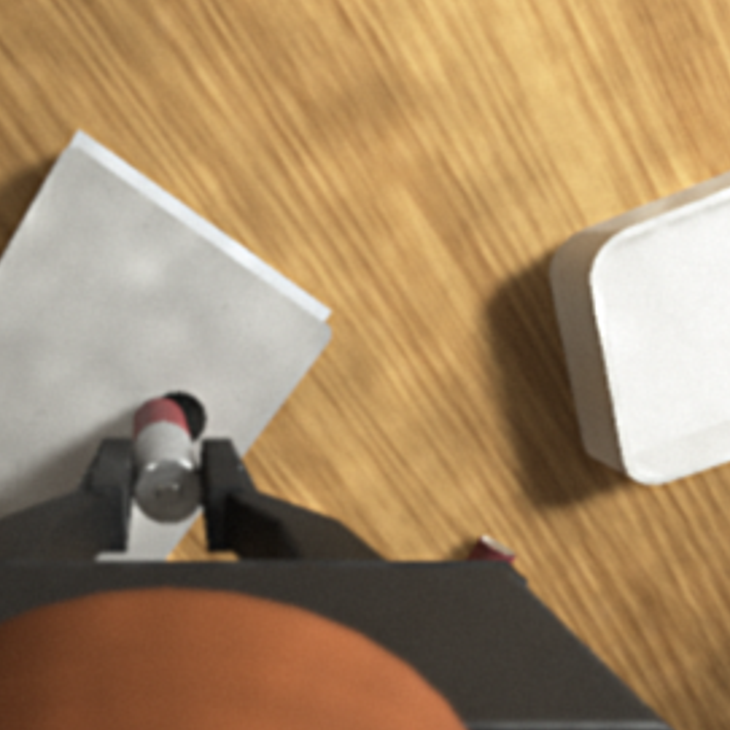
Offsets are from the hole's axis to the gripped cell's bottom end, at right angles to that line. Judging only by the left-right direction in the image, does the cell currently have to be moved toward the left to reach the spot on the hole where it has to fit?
No

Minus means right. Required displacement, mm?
-5 mm

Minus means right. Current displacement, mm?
5 mm

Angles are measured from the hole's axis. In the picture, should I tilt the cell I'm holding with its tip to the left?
No
